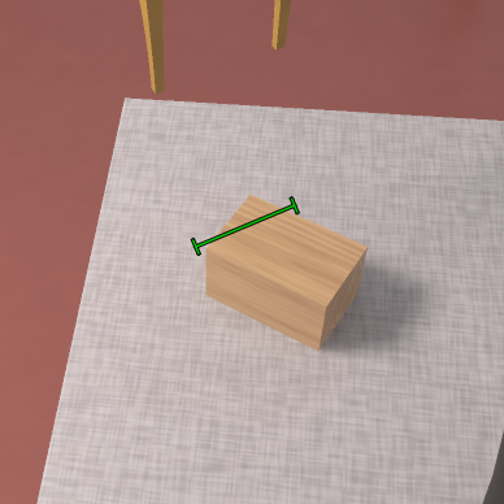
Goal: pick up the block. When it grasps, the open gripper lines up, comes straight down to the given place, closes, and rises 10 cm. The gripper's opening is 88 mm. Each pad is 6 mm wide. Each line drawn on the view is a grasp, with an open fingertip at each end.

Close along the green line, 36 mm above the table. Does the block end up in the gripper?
No.
